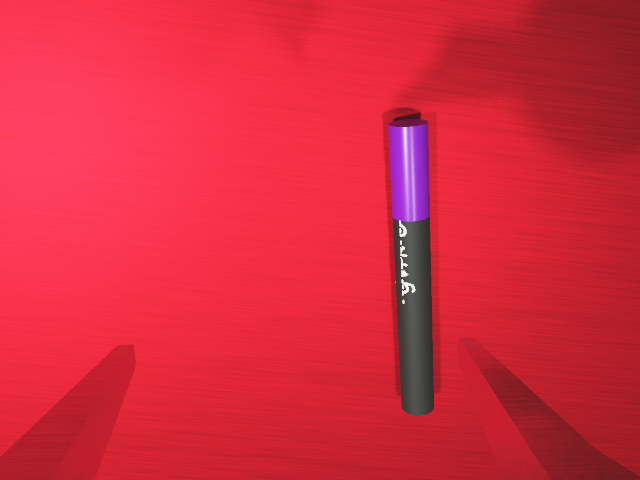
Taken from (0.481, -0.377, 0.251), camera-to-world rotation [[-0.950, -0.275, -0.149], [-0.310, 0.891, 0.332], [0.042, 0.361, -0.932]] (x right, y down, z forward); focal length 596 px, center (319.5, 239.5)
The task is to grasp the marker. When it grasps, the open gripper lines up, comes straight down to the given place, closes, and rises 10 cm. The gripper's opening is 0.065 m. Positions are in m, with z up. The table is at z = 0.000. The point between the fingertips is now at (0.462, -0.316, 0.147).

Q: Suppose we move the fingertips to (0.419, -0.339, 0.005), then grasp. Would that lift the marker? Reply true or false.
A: true

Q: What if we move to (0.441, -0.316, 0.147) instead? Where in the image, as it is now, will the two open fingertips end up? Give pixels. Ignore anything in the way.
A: (234, 378) and (547, 371)
